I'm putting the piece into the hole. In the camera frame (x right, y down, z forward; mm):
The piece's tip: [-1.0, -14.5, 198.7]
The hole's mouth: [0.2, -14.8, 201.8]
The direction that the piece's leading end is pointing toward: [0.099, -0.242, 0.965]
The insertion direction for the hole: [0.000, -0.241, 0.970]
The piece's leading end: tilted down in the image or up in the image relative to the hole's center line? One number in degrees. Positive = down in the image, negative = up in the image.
0
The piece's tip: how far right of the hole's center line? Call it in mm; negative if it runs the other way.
-1.2
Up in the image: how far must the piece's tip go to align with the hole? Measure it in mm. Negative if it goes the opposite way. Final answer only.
-0.4
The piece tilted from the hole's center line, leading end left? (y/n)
No
